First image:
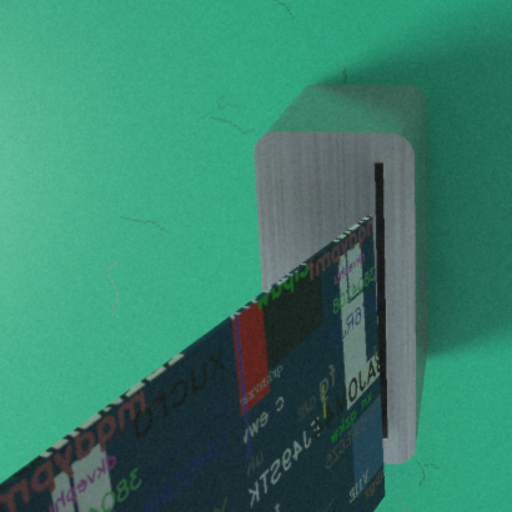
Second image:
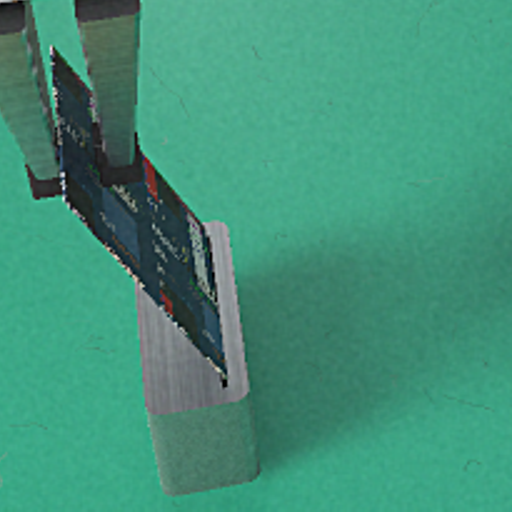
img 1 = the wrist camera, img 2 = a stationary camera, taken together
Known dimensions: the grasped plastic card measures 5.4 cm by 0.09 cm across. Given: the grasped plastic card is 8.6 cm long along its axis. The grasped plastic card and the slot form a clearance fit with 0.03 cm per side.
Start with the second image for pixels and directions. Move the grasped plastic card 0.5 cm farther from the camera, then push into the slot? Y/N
No. Swing the grasped plastic card's back end 21° right, pivoting on its tip. Then make that move, and push it straight in.
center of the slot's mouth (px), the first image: (381, 308)
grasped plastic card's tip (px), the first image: (377, 362)
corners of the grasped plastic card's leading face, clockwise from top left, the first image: (368, 222), (373, 223), (385, 488), (380, 487)
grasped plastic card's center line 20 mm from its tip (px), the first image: (316, 427)
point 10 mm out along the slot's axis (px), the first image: (374, 335)
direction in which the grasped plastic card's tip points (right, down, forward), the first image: [0.37, -0.28, 0.88]
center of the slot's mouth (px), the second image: (215, 309)
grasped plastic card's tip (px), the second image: (215, 301)
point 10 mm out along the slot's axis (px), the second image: (212, 286)
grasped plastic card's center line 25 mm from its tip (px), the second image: (172, 252)
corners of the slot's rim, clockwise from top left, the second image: (204, 238), (209, 238), (227, 383), (222, 384)
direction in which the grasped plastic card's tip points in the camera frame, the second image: [0.30, 0.65, 0.70]
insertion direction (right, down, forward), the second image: [-0.05, 0.76, 0.65]
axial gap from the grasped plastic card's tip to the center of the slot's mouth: 1.0 cm
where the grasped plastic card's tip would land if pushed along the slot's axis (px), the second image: (218, 323)
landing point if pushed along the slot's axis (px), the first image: (383, 334)
